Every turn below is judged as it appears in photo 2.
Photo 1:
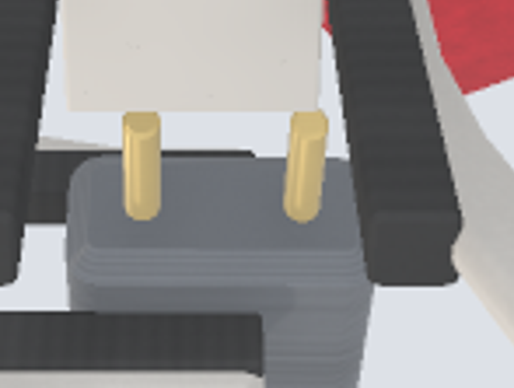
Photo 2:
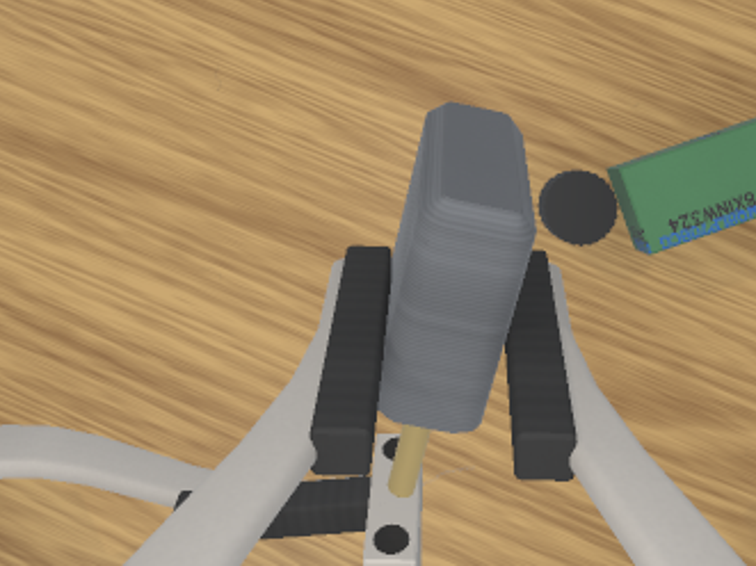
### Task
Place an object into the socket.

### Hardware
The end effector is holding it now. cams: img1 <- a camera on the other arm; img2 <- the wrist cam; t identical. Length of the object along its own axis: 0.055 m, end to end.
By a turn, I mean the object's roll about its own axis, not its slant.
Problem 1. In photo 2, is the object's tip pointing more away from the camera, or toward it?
Away
